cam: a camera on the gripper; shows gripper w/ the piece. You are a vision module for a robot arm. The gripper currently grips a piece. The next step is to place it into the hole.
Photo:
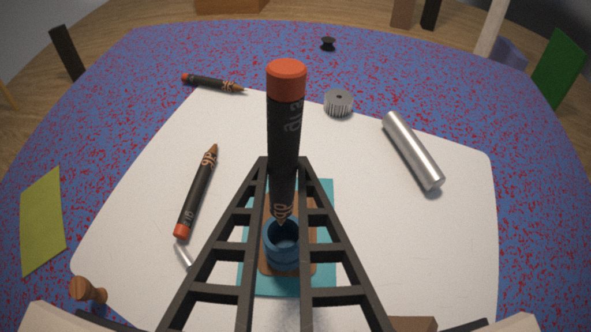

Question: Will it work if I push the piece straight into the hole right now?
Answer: Not yet. Tilt the piece's upper end 4° to the left and 4° toward the viewer, pivoting on its lower end. Move the piece 5.7 mm toward the viewer. Then slide it straight in.
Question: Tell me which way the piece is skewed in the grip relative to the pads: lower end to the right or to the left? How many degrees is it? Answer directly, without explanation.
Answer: 3° left
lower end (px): [280, 224]
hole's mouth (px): [283, 232]
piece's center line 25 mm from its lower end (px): [281, 205]
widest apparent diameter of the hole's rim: 33 px
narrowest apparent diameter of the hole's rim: 30 px
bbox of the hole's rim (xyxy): [267, 217, 299, 247]
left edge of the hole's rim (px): [267, 234]
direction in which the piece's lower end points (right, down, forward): [-0.05, 0.66, 0.75]
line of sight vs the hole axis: 22°
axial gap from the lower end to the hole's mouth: 0.2 mm
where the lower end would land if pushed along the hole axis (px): [280, 225]
